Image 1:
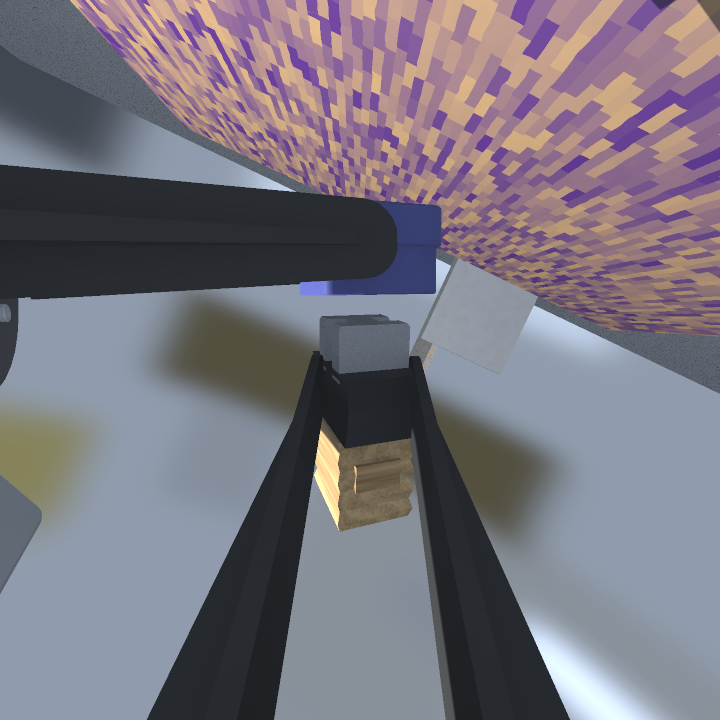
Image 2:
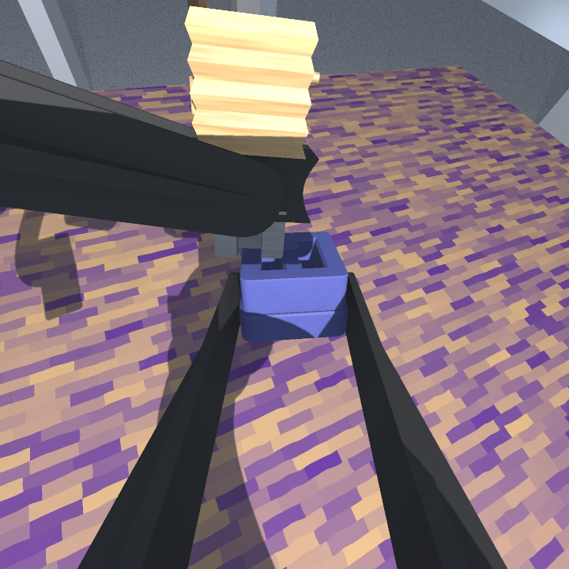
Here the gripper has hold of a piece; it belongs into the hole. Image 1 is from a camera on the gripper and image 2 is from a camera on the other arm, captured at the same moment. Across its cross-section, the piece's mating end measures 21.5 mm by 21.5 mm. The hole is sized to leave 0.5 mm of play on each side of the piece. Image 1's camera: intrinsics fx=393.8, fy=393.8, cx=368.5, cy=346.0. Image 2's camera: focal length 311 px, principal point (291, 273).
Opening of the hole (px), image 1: (363, 294)
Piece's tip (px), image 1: (362, 319)
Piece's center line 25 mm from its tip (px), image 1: (361, 397)
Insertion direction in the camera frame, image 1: [-0.01, -0.99, -0.14]
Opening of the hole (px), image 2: (290, 252)
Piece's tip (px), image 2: (249, 243)
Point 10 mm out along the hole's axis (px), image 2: (290, 228)
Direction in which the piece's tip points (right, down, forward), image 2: [-0.09, 0.85, 0.52]
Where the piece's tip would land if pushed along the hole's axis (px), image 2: (251, 261)
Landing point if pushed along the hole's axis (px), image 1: (362, 294)

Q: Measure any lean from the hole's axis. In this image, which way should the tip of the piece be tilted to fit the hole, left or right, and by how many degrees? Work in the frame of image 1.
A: Left, 2 degrees

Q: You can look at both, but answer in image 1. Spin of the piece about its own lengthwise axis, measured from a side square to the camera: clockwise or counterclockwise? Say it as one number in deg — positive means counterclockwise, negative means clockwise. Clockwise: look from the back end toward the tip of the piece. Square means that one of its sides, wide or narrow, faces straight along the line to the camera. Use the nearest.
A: -20

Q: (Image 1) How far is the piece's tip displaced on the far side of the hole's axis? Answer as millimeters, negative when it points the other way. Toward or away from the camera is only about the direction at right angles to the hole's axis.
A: -16.0

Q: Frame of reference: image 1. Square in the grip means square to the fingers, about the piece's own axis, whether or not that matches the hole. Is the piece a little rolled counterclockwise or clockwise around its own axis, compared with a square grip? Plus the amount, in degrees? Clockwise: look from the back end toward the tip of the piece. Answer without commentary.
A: 21 degrees clockwise

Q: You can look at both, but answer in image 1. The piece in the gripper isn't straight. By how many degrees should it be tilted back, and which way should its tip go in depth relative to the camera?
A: 5°, tip away from the camera
